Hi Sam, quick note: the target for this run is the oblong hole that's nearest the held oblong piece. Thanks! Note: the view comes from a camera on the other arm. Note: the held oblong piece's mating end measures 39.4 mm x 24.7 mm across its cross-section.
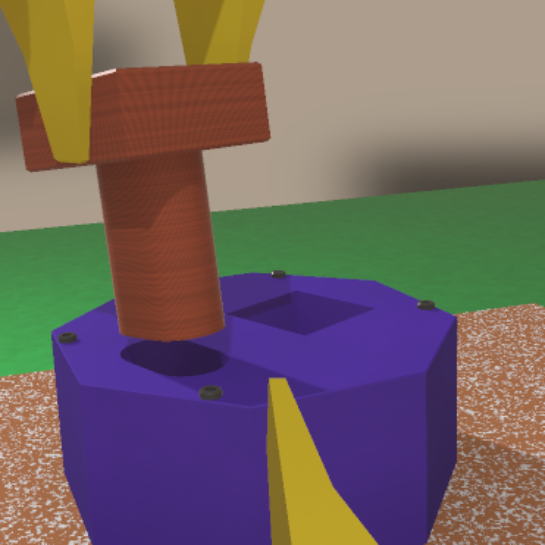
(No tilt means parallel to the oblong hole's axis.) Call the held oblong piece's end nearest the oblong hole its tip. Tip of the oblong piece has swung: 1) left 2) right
2
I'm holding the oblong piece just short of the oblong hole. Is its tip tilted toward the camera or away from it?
Toward the camera.
